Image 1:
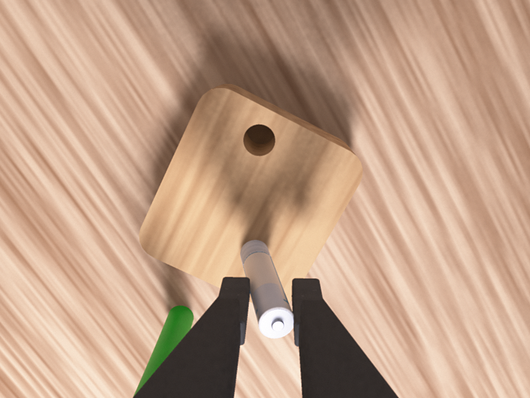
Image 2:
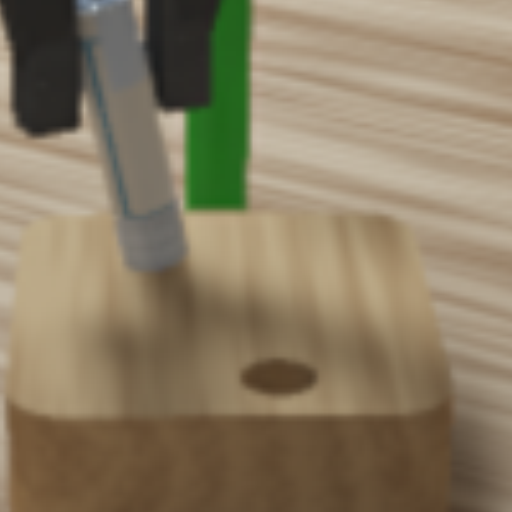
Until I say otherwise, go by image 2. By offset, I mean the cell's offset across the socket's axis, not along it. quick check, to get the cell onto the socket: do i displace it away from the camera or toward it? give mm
toward the camera, 37.1 mm
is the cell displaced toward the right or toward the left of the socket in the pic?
toward the left
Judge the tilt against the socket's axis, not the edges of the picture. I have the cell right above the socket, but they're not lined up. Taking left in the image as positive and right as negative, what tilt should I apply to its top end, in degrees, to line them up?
-11°
